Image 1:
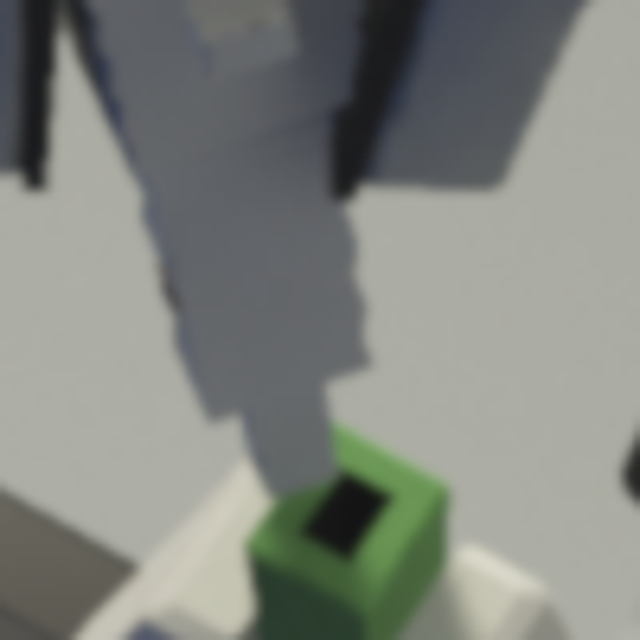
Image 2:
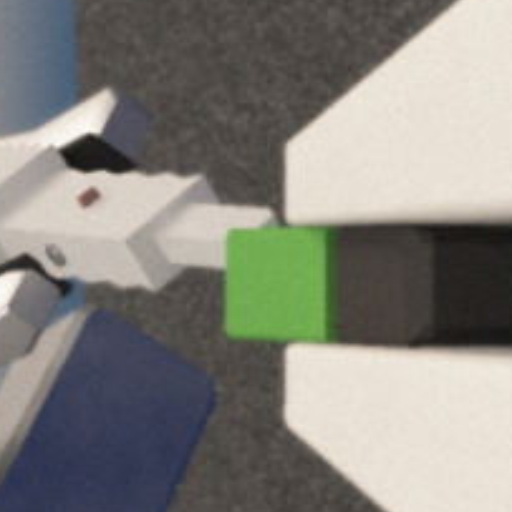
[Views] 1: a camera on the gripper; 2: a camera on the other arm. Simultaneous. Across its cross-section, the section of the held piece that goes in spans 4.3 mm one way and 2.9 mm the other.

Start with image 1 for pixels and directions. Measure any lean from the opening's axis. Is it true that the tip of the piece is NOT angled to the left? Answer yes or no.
yes

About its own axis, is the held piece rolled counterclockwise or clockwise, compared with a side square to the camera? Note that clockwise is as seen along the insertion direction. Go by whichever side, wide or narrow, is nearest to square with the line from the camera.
Counterclockwise

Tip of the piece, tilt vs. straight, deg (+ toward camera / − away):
3°

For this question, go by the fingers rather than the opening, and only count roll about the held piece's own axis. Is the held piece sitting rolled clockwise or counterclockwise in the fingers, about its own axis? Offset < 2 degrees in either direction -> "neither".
Counterclockwise

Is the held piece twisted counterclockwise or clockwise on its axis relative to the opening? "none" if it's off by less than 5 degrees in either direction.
Clockwise

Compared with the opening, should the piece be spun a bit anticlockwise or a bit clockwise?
anticlockwise

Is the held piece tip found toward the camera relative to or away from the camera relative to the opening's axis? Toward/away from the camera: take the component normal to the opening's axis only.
Away

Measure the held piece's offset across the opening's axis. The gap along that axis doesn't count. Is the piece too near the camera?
No
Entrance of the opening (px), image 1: (346, 514)
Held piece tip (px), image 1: (295, 472)
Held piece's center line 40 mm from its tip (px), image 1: (208, 24)
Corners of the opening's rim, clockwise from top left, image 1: (343, 466), (396, 496), (350, 563), (297, 533)
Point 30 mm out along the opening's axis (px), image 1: (325, 240)
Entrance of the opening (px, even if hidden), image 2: (278, 283)
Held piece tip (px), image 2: (265, 240)
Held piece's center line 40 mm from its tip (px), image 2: (26, 219)
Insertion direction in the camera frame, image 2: [0.54, -0.02, -0.84]
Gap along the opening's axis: 2 mm
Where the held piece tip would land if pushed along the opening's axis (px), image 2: (278, 240)
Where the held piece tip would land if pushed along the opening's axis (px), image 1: (297, 487)

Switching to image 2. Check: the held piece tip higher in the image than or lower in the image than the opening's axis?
Higher
